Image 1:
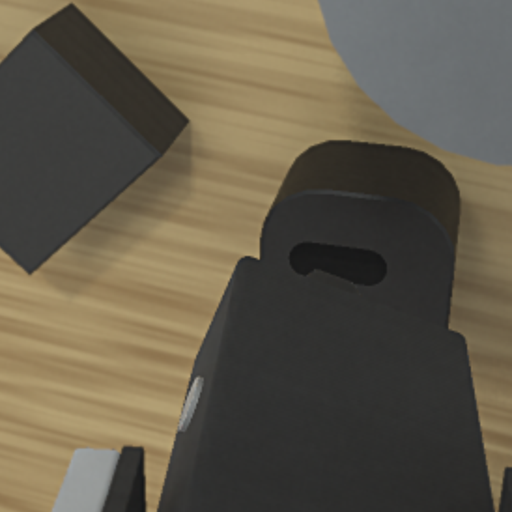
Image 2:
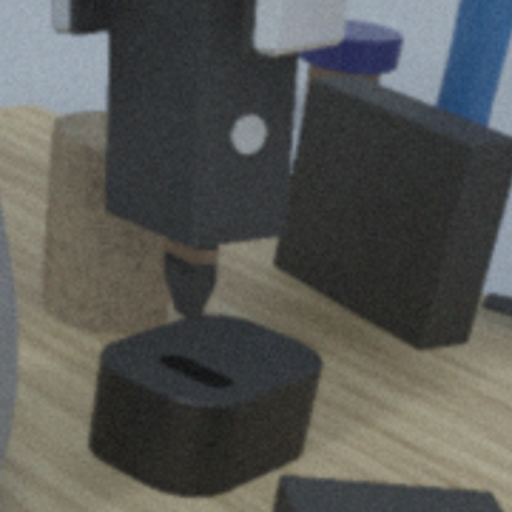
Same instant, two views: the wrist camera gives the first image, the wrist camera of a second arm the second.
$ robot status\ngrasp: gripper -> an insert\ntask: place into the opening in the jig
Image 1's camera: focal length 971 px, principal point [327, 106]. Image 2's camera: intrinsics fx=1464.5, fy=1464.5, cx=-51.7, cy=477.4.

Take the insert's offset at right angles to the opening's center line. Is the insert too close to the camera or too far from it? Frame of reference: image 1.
Too close
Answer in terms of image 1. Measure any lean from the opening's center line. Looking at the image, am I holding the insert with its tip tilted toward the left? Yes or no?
Yes
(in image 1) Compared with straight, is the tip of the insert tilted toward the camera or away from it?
The tip is tilted 2° away from the camera.
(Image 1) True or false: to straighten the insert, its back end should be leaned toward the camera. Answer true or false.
false
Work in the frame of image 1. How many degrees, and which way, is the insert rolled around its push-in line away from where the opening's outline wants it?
20° clockwise.
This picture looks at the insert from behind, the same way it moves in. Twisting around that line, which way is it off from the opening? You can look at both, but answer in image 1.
Clockwise.
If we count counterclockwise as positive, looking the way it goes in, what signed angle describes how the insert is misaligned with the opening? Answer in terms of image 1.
-20°
